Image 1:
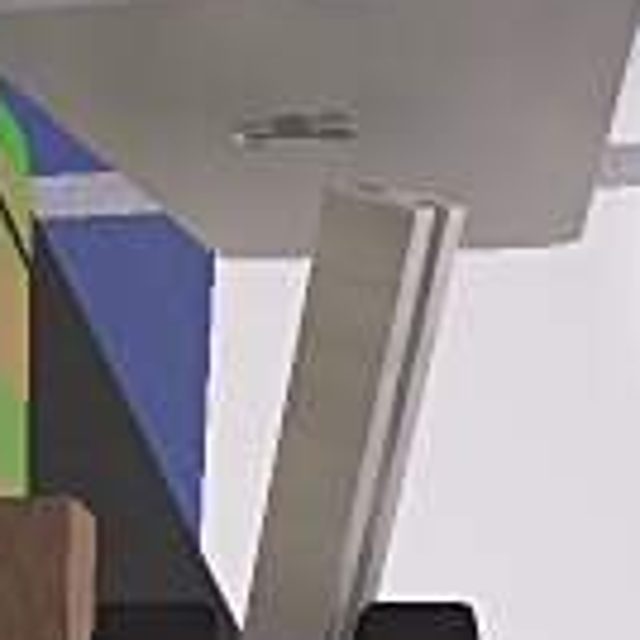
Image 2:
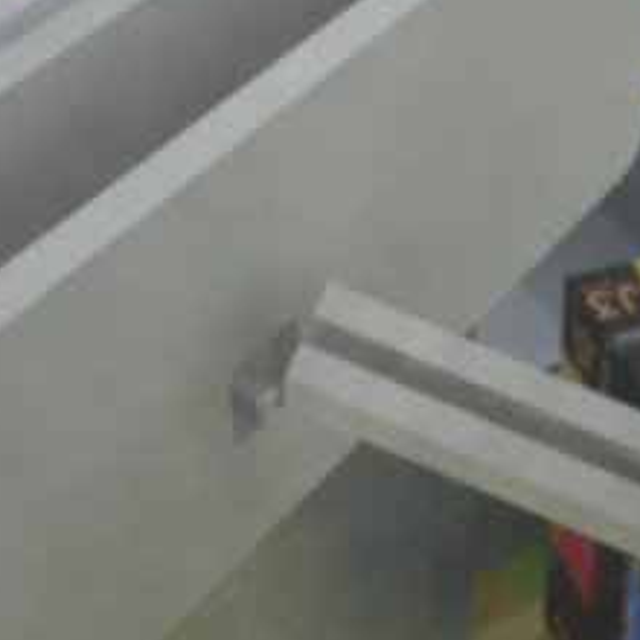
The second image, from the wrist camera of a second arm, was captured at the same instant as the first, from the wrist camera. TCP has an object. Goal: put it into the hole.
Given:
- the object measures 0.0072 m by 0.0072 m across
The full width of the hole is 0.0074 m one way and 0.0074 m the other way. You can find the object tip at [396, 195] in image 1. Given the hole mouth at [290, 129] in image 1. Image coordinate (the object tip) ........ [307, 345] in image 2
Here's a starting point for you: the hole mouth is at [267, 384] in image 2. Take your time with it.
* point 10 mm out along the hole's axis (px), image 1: [294, 278]
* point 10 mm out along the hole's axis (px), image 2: [378, 442]
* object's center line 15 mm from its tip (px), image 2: [511, 431]
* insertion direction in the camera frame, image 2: [-0.80, -0.38, 0.47]
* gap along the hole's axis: 5.0 mm
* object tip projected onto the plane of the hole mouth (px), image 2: [251, 317]
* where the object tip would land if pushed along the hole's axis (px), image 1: [395, 120]

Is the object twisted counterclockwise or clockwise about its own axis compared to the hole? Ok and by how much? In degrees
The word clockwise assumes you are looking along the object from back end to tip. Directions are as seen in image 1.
23° counterclockwise

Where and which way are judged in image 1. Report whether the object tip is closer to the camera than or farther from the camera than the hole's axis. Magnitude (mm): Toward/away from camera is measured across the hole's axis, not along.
1.7 mm closer

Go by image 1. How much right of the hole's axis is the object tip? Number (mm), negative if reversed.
7.3

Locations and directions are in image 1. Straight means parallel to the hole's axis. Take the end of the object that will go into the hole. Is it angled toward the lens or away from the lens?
Toward the lens

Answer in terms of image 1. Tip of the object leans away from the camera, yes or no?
No

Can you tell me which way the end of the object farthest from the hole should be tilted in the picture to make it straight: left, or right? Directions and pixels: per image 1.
Right

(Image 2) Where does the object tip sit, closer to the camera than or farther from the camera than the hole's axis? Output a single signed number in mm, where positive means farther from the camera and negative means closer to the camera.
-6.4

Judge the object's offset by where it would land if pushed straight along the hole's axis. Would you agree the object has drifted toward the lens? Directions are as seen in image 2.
Yes

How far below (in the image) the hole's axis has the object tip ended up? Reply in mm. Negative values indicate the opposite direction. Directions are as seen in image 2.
-3.7

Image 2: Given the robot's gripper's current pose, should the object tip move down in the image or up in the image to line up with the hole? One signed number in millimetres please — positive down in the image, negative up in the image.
3.7
